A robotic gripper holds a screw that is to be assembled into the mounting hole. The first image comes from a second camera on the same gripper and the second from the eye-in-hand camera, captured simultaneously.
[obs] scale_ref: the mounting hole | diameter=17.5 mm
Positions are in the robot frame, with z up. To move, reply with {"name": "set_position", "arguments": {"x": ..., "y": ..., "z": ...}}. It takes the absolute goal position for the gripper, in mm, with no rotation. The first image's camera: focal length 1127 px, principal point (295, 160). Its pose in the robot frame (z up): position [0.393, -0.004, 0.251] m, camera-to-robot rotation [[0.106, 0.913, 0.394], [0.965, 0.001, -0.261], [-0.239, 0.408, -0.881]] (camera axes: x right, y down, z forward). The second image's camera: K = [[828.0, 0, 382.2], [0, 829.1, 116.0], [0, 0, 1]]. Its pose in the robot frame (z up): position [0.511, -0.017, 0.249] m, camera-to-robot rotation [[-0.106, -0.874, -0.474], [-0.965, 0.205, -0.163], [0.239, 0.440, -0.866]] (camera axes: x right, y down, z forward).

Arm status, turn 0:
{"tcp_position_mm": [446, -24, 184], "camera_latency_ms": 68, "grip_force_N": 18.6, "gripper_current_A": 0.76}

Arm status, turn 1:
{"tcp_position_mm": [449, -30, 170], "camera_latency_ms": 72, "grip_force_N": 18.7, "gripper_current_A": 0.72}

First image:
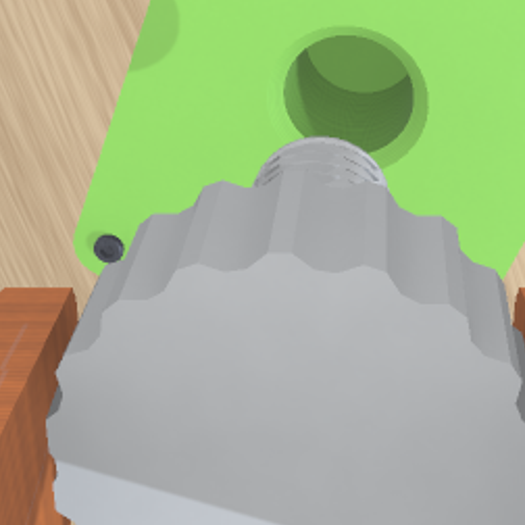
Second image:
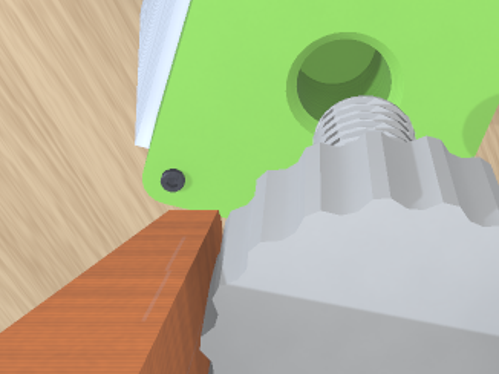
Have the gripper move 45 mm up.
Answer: {"name": "set_position", "arguments": {"x": 449, "y": -30, "z": 215}}
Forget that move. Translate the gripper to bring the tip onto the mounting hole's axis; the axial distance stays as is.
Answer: {"name": "set_position", "arguments": {"x": 448, "y": -29, "z": 170}}
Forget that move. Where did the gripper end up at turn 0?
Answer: [446, -24, 184]
